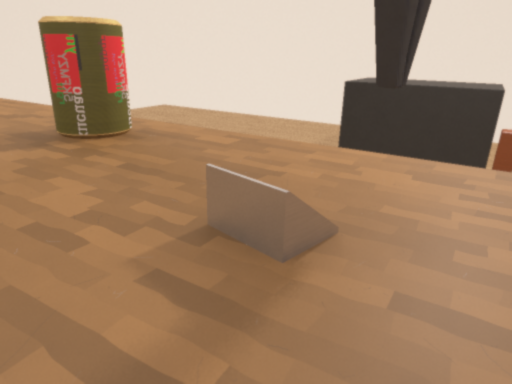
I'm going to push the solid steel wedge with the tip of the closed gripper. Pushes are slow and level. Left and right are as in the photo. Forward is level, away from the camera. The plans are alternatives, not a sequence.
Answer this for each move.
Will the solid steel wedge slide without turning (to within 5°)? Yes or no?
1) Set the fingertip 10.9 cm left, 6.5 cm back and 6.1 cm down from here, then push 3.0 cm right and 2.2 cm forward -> No
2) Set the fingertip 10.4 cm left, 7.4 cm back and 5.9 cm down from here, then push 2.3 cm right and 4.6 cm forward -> No
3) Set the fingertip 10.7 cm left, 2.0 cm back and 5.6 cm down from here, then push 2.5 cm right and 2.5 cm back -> No
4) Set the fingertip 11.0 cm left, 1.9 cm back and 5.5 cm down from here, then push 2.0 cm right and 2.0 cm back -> No
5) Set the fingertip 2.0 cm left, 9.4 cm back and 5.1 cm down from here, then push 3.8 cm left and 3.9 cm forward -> Yes
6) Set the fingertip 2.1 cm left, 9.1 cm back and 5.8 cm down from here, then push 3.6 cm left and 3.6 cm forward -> Yes
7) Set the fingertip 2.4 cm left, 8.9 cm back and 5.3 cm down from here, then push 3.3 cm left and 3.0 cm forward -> Yes
